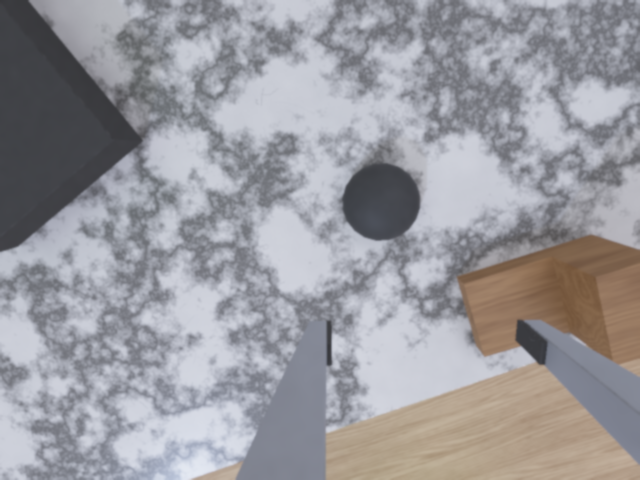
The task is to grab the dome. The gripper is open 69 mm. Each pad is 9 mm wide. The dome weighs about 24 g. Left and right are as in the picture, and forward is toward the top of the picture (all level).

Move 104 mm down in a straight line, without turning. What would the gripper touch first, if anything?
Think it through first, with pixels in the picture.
Path of the gripper's tip: (423, 330) to (385, 258)
Height above the table: 138 mm to 34 mm
Nothing is in the way.
Answer: Nothing
